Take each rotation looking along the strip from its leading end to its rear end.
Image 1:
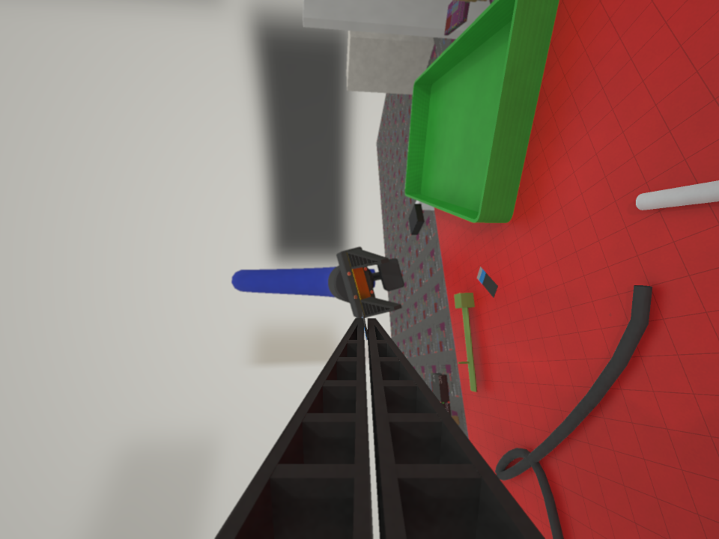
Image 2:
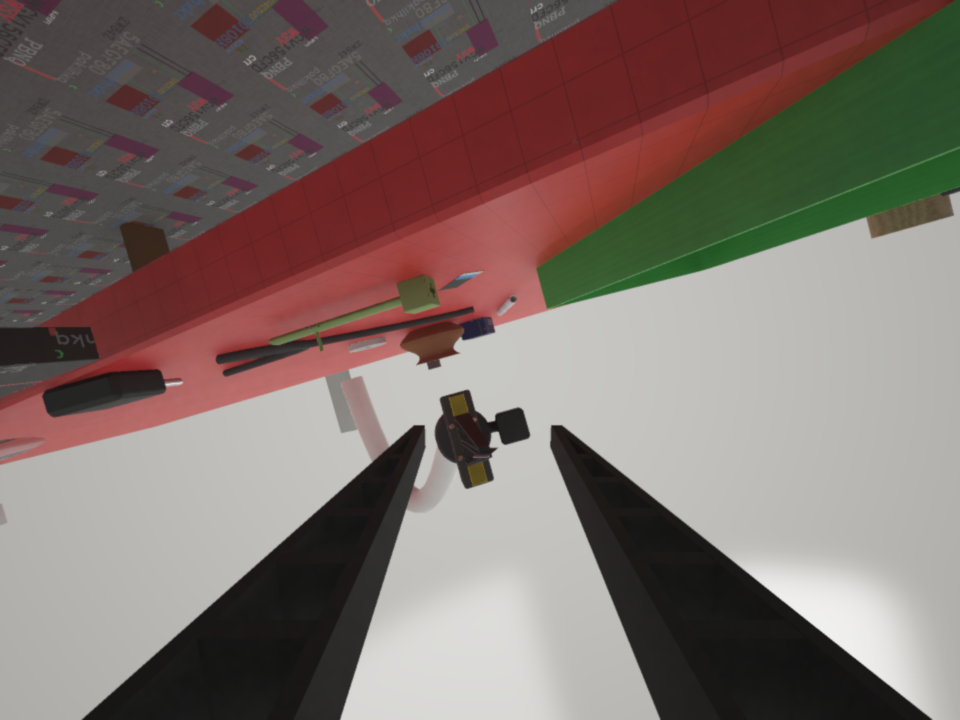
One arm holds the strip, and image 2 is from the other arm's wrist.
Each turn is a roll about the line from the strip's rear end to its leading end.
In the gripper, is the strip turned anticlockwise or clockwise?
Clockwise
